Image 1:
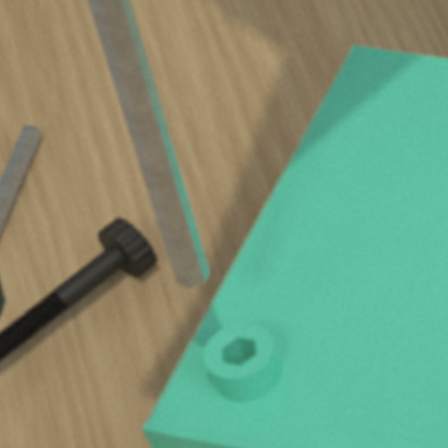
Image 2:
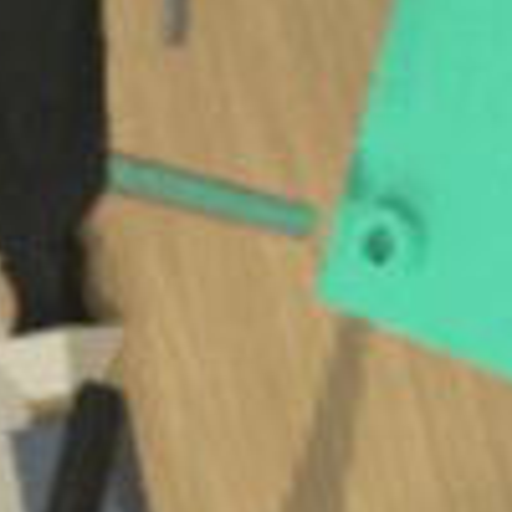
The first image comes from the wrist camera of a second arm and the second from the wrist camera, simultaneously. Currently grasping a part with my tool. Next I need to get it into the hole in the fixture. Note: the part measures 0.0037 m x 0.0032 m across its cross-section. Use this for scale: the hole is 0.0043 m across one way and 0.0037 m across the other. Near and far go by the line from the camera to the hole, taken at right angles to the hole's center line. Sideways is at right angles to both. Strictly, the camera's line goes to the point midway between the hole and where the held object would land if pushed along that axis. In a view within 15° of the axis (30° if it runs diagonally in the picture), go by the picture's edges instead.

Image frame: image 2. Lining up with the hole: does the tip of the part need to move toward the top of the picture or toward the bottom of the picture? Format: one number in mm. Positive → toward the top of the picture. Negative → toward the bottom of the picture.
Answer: -2.1
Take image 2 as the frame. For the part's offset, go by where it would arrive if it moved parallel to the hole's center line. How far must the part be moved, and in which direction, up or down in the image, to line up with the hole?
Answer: 2.1 mm down
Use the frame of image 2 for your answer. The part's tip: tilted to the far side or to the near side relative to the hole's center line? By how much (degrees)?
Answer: Far side, 1°
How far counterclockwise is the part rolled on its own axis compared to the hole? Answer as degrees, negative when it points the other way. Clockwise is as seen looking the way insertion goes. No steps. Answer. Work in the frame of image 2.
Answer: -19
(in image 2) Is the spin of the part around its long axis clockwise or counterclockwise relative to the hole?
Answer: Clockwise
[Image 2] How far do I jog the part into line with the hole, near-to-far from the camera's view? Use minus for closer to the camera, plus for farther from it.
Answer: -2.6 mm
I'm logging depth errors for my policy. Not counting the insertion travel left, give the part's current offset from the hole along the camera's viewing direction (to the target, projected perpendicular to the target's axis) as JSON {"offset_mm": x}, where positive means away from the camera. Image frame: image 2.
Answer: {"offset_mm": 2.6}
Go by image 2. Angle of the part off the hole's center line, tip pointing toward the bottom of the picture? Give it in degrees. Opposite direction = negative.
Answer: 7
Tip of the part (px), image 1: (193, 278)
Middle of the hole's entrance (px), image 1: (238, 350)
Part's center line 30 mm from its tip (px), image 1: (123, 47)
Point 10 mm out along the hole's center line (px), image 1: (215, 293)
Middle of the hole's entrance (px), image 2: (378, 244)
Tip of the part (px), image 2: (307, 223)
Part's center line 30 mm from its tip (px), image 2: (135, 178)
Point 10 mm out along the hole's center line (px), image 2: (330, 245)
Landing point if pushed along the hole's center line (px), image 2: (357, 224)
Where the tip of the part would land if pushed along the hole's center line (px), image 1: (217, 337)
